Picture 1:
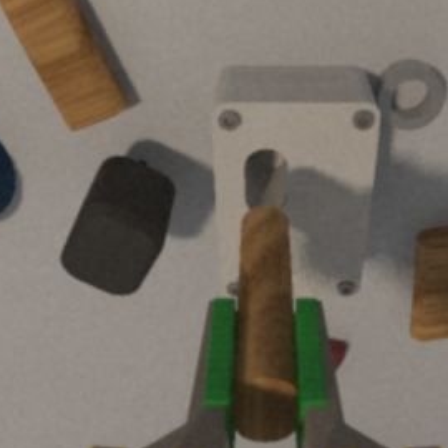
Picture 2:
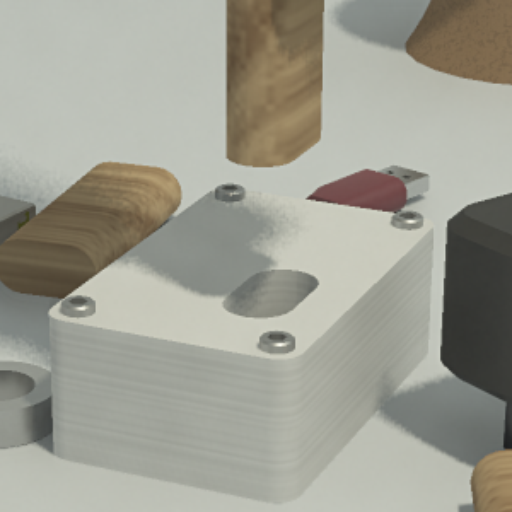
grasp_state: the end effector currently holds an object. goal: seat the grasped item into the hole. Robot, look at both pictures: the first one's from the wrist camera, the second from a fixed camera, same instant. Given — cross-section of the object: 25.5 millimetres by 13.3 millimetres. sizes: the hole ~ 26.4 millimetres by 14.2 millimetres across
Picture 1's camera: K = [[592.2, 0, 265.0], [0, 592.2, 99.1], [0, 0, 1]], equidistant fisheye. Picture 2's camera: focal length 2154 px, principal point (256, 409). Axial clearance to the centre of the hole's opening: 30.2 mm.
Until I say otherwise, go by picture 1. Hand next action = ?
It's lined up and straight, so guide it straight in.
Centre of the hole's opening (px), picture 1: (266, 183)
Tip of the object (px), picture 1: (265, 241)
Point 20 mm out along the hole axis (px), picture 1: (266, 220)
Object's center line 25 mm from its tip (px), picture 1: (265, 303)
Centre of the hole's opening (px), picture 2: (271, 293)
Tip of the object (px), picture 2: (273, 146)
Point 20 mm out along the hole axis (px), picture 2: (272, 196)
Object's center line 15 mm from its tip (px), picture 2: (274, 69)
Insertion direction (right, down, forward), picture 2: [-0.01, 0.90, 0.43]
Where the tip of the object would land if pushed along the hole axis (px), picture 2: (271, 293)
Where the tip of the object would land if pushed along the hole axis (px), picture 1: (265, 182)
